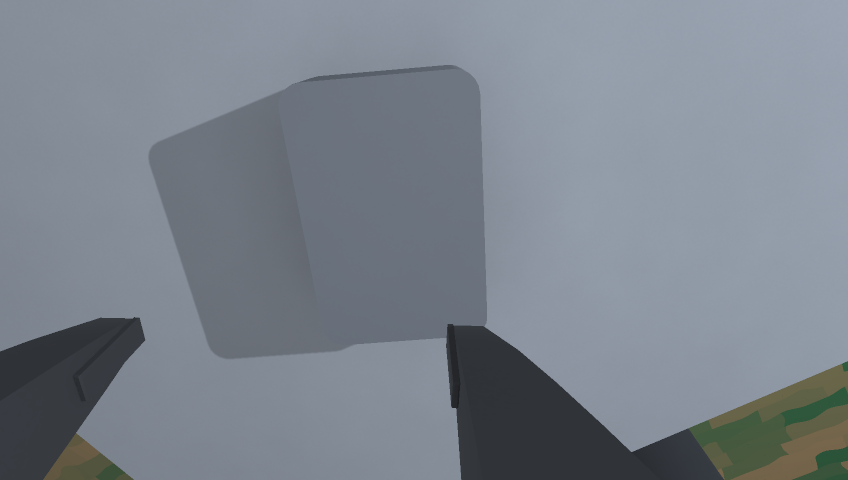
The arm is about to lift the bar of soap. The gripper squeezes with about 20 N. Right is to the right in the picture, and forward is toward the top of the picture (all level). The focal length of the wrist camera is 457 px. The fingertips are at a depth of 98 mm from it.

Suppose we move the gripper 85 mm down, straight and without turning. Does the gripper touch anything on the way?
Yes.
